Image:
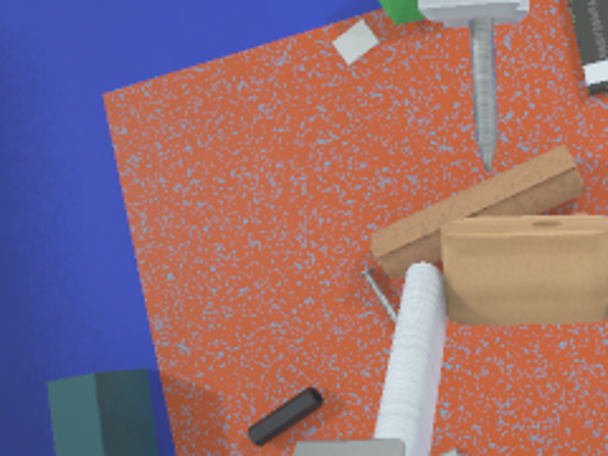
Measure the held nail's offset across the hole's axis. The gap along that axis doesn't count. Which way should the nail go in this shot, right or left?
It should go right.
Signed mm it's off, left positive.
11.3 mm
